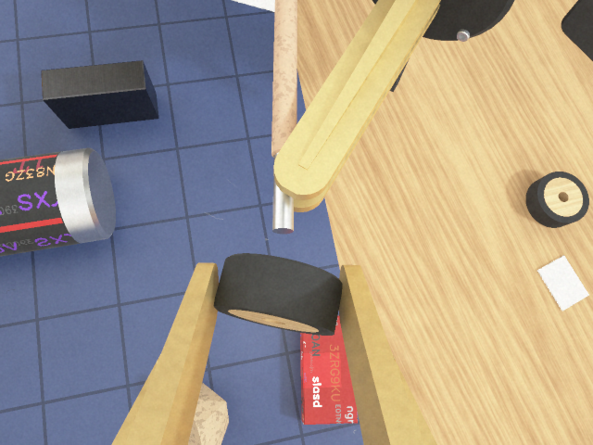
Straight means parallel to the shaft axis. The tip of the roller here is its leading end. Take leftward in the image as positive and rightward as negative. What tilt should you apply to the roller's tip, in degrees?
12°
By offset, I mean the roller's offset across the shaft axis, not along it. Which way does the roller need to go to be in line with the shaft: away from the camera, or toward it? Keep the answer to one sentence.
It needs to go away from the camera.
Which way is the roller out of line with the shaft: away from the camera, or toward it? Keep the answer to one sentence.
It is out of line toward the camera.
